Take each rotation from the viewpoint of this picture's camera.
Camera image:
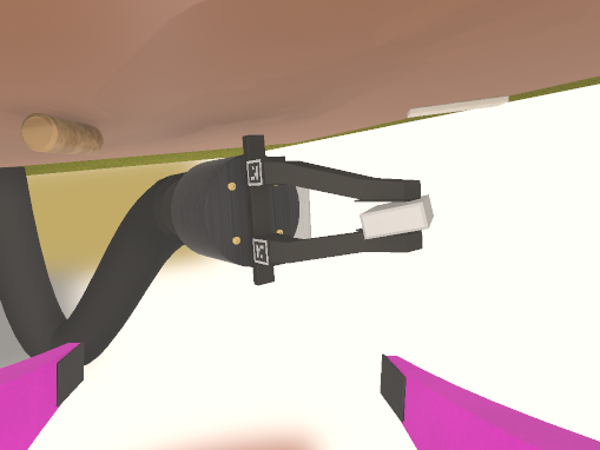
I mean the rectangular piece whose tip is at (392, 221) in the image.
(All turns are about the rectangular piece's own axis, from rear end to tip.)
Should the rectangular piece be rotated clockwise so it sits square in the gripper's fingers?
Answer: yes
